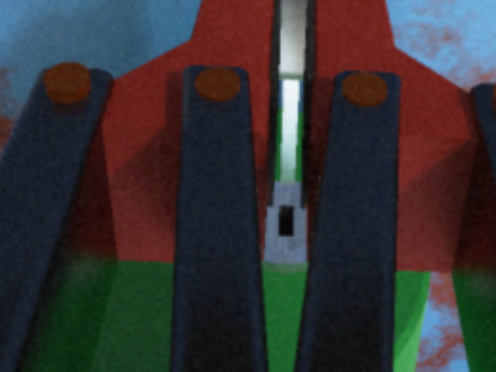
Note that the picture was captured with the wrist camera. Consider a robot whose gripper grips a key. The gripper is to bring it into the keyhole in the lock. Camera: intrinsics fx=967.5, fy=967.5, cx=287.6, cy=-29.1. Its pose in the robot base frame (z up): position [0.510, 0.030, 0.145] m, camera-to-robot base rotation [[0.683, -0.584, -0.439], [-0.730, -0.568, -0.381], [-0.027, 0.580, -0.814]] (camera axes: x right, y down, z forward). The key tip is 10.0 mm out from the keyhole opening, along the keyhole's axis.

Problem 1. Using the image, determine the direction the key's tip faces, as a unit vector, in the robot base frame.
[-0.75, -0.66, 0.00]

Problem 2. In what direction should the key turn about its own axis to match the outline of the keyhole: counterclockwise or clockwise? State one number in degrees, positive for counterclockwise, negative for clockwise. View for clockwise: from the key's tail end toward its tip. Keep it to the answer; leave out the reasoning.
0

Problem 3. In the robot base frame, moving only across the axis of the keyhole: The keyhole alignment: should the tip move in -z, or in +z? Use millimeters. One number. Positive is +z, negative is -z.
0
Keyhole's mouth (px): (286, 220)
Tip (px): (287, 180)
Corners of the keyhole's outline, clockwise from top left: (279, 205), (294, 205), (293, 236), (277, 236)
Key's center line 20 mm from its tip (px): (291, 87)
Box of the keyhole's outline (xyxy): [277, 205, 294, 236]
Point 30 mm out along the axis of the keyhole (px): (291, 86)
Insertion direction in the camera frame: [-0.02, 0.81, 0.58]
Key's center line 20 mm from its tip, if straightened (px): (290, 87)
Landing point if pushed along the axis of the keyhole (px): (286, 221)
